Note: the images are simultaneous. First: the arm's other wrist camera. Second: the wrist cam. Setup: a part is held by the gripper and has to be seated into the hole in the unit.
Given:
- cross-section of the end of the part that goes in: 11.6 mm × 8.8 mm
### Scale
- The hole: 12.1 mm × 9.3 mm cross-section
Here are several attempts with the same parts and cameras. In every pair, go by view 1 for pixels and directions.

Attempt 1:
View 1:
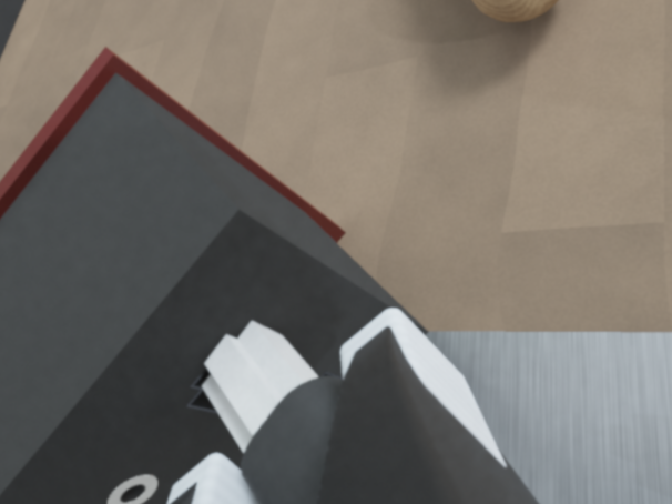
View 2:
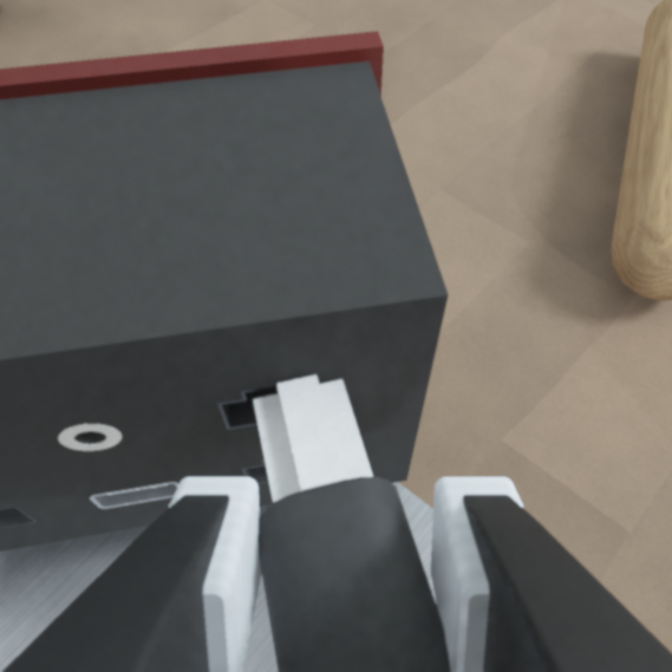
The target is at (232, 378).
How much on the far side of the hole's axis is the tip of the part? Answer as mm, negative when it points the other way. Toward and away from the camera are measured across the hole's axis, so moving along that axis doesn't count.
-3.9
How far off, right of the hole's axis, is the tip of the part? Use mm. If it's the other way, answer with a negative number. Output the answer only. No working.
2.7
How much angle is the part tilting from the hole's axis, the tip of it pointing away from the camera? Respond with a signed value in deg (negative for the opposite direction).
8

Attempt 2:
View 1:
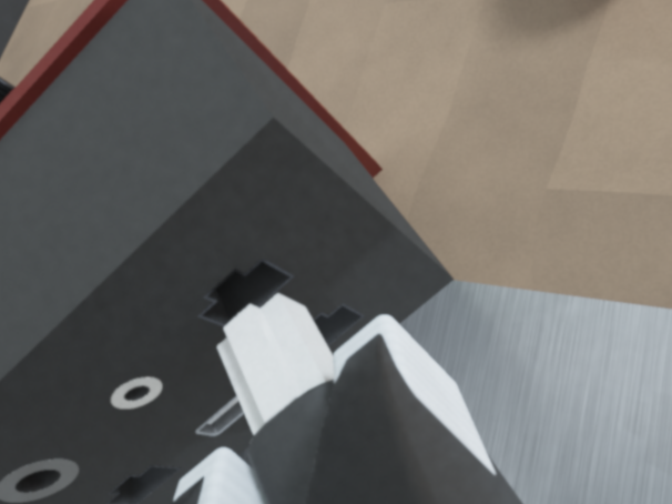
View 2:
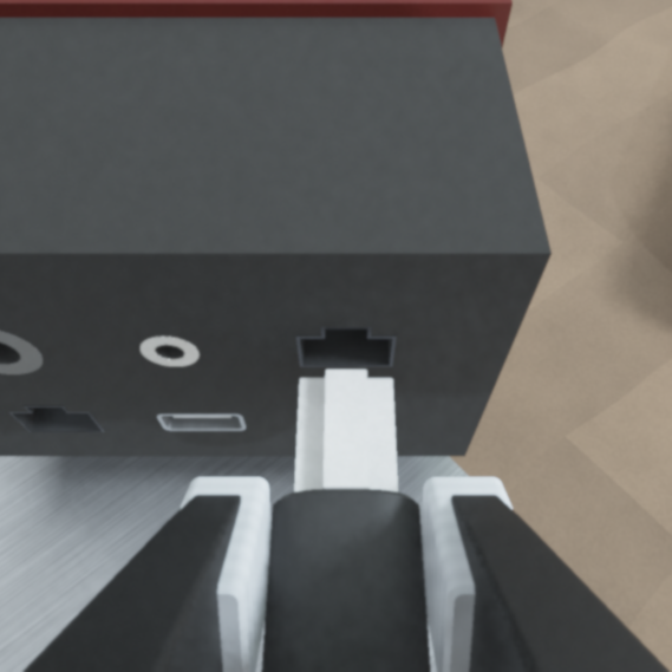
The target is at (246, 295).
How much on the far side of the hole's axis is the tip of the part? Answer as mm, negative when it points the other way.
0.0
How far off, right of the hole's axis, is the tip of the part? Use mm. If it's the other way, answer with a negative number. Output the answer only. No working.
0.0
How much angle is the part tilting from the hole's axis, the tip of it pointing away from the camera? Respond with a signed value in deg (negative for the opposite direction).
0

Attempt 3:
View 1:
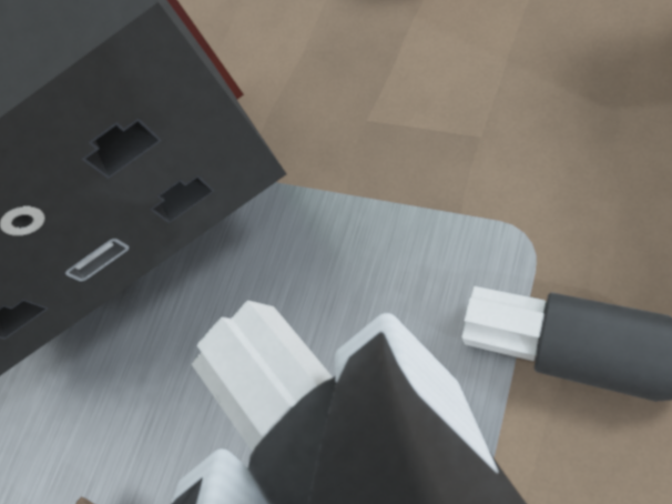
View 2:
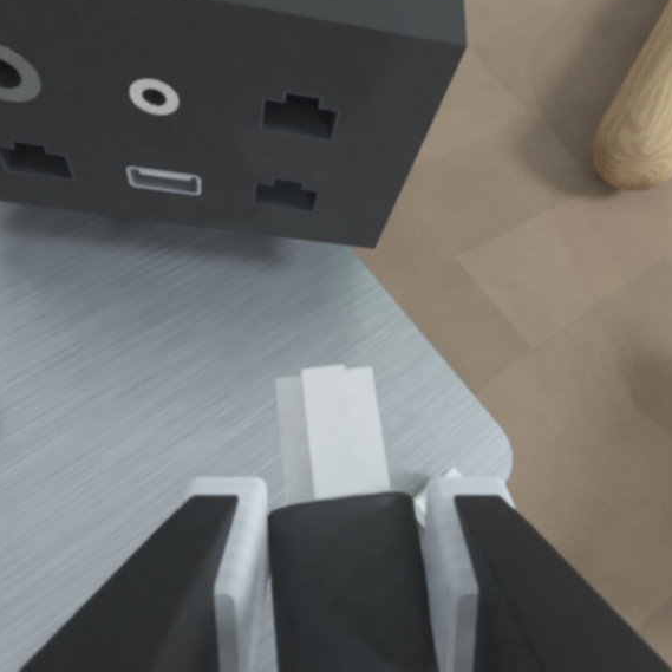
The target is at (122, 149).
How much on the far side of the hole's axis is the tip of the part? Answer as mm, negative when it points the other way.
-10.0
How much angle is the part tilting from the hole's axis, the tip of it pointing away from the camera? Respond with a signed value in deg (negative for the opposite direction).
3

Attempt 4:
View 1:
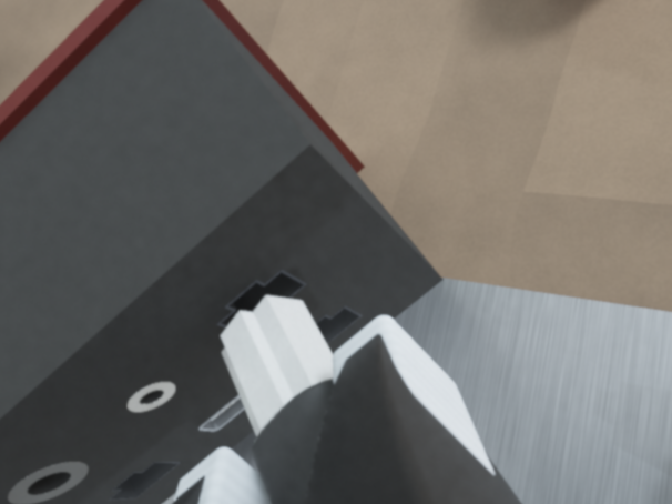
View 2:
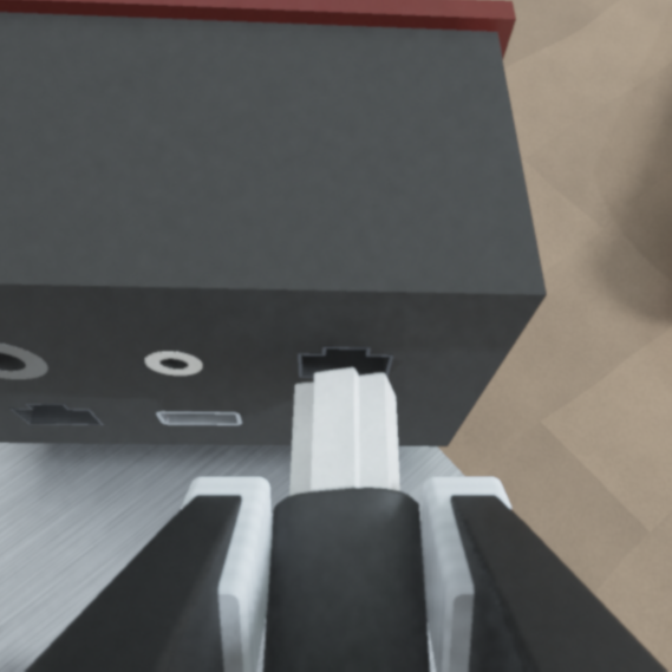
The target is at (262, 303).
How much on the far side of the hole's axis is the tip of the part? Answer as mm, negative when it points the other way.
-4.6
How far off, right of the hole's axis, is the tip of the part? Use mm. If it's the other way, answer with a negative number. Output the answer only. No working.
-1.8
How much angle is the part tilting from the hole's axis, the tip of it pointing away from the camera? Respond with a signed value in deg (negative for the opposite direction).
5

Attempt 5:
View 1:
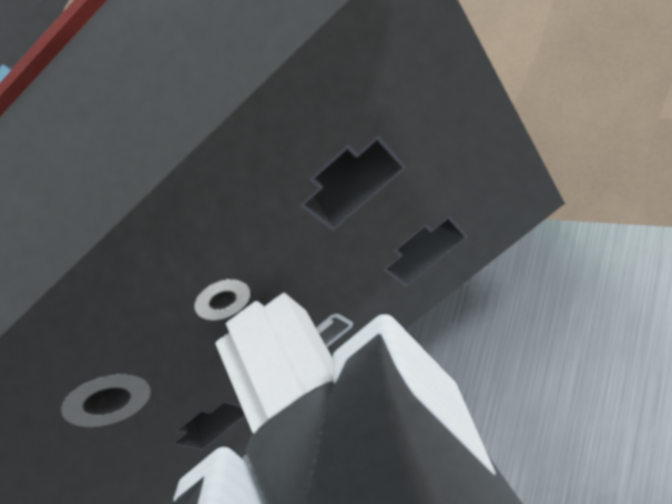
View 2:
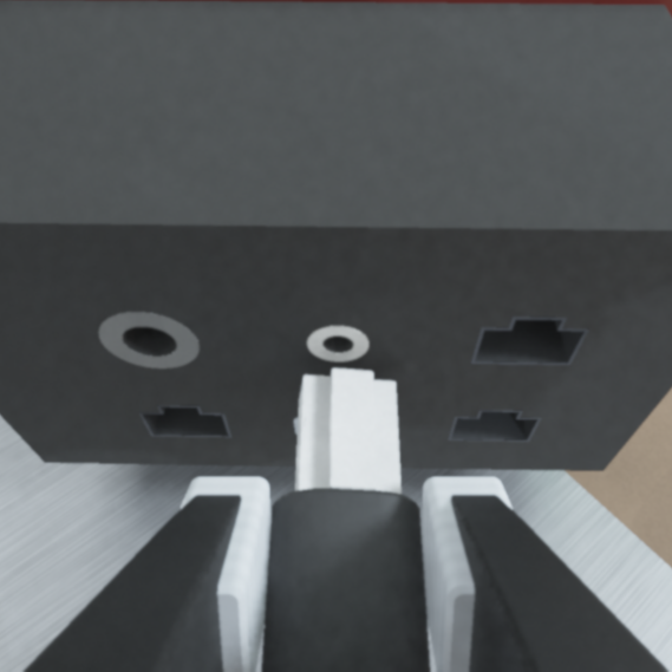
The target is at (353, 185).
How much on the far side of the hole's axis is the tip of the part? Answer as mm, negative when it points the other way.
12.3
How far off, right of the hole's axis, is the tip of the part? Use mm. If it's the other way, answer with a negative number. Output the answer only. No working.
-19.9
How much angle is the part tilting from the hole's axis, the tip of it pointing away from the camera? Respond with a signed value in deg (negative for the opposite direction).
-3

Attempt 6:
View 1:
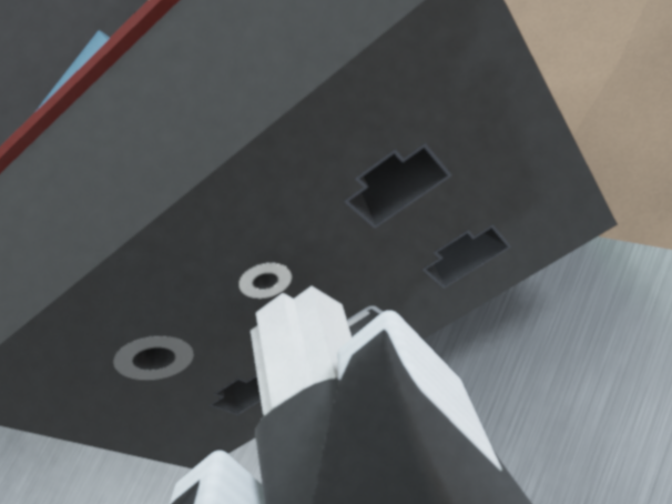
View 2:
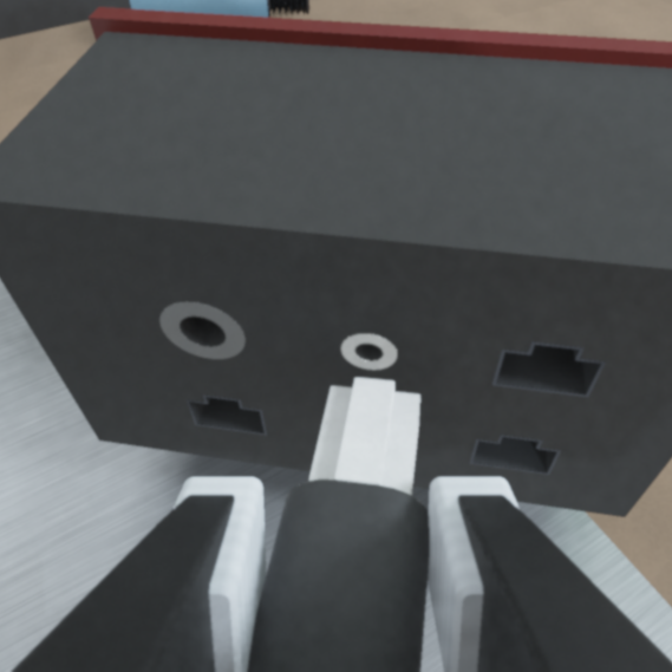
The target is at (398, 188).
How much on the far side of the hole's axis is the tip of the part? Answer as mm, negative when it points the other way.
10.7
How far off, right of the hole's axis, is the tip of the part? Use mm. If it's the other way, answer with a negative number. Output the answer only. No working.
-19.4
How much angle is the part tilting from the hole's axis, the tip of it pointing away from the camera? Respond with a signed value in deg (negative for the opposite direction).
3
